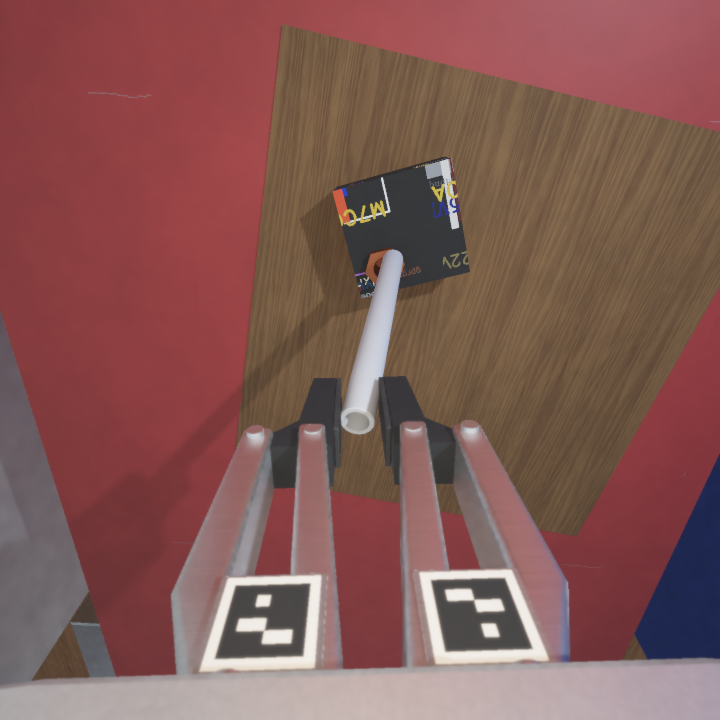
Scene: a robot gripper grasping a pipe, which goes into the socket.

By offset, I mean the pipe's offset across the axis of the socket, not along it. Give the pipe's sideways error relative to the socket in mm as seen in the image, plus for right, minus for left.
+5 mm
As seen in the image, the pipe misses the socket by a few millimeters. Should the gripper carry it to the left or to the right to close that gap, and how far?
To the left, 5 mm
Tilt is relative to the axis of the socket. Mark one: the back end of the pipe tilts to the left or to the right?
left
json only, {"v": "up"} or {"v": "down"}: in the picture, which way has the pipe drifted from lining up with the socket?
{"v": "up"}
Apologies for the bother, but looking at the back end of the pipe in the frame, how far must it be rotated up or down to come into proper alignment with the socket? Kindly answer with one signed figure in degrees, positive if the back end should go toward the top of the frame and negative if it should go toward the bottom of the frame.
+9°
